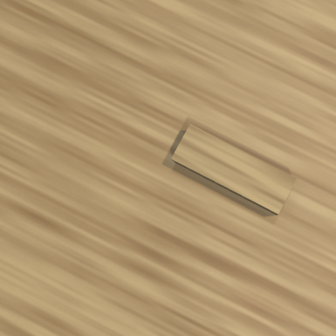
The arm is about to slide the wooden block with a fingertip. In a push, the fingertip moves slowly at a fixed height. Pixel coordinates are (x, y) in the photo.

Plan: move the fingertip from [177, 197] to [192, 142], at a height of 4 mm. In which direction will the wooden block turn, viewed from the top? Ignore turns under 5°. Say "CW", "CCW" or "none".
CW
